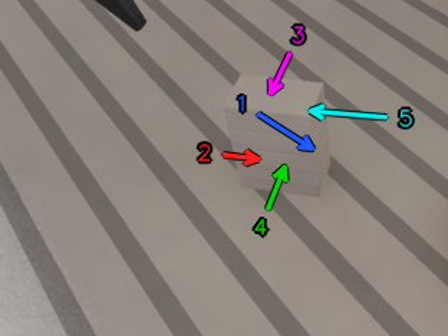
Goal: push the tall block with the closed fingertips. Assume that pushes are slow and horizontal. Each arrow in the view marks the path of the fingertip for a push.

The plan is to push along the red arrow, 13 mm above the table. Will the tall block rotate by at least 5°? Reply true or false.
false
